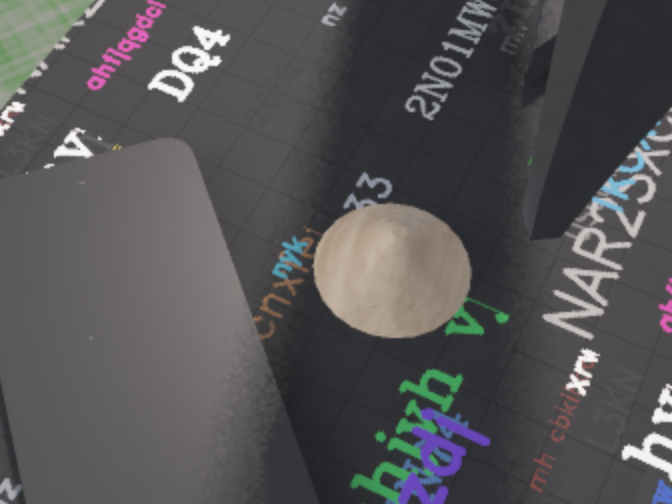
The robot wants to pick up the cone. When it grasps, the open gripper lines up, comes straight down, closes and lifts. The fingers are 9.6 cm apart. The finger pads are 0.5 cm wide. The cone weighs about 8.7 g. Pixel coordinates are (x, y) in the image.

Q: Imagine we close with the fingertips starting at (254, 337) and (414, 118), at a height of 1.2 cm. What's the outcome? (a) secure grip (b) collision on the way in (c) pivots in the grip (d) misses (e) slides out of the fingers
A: d
